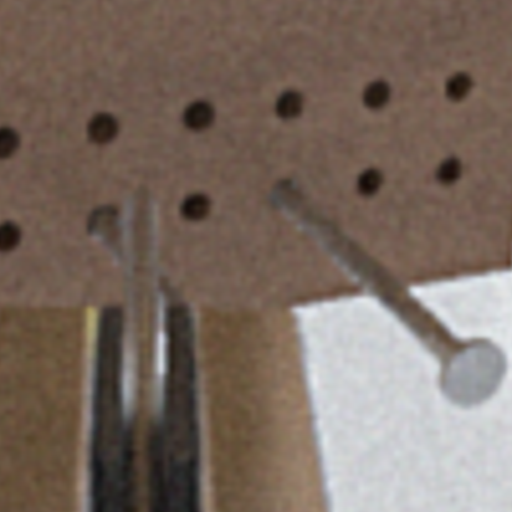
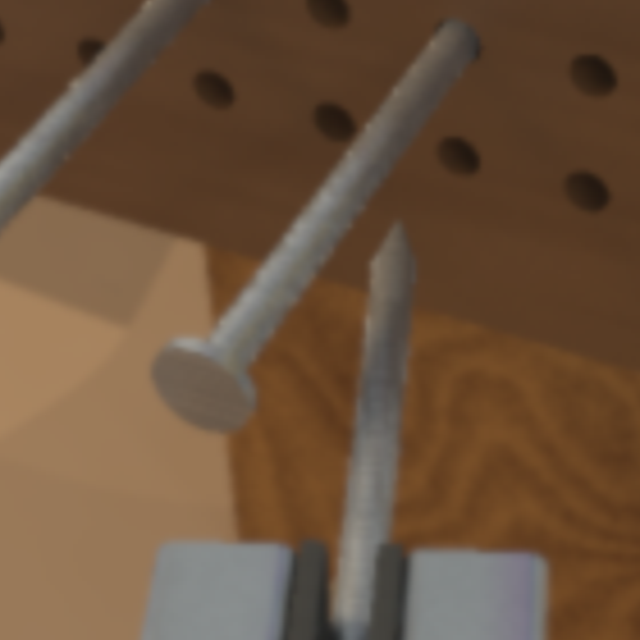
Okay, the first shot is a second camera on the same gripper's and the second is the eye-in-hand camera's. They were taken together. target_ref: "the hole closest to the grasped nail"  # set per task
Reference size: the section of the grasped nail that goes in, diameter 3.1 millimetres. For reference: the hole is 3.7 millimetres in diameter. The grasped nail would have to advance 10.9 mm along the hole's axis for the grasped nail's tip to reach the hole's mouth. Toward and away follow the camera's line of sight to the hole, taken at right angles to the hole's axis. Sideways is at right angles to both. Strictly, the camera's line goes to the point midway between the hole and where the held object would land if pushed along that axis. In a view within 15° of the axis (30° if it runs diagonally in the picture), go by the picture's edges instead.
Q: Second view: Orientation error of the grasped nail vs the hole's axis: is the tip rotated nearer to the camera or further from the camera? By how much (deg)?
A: 11° further
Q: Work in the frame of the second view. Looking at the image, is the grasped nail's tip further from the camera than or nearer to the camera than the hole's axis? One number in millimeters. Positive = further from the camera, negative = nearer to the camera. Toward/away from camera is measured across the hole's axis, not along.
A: -1.5
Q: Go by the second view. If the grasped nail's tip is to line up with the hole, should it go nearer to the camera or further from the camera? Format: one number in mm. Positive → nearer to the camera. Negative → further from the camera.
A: -1.5
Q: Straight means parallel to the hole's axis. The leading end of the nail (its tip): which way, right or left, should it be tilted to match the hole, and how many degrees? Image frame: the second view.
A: Right, 18°
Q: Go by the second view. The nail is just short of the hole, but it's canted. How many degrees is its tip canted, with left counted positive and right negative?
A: +18°
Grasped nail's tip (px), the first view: [140, 185]
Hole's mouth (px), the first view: [102, 128]
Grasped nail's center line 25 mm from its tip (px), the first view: [141, 315]
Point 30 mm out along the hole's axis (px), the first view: [220, 254]
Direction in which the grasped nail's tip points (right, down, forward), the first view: [0.02, -0.58, 0.81]
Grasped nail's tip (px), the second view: [399, 223]
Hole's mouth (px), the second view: [458, 156]
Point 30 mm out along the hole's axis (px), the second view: [283, 407]
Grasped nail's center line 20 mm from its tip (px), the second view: [379, 411]
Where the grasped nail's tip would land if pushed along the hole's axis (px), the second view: [458, 139]
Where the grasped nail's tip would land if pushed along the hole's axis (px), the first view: [102, 144]
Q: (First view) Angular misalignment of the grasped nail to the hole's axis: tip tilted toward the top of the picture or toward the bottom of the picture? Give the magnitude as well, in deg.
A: 1° up
